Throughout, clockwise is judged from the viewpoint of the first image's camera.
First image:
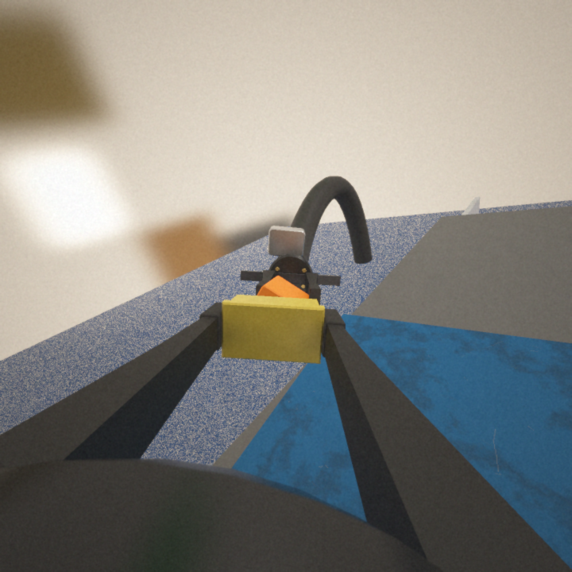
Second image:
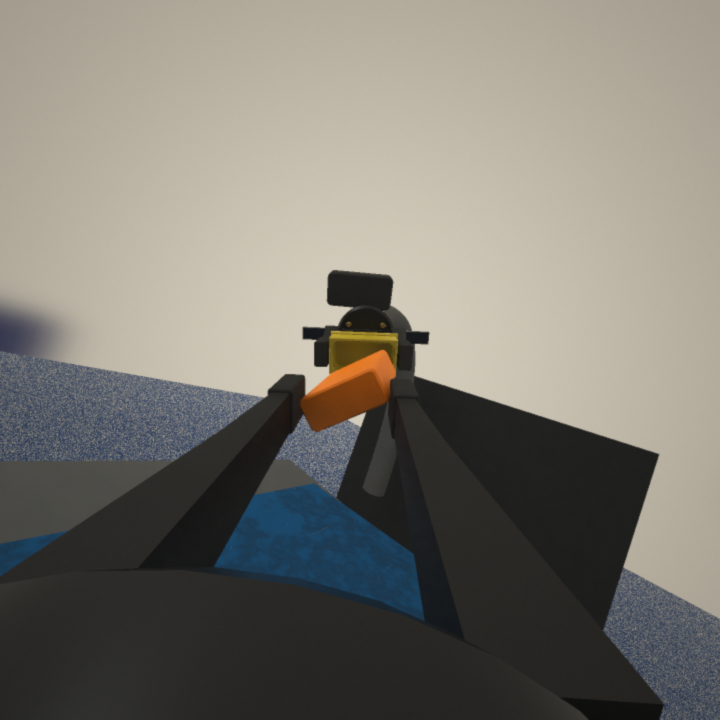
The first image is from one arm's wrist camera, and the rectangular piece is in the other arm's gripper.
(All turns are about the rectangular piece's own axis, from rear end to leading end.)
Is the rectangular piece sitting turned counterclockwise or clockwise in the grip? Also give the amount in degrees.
Clockwise, 28°

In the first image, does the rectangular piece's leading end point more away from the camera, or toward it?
Toward

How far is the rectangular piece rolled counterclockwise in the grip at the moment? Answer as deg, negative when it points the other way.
-28
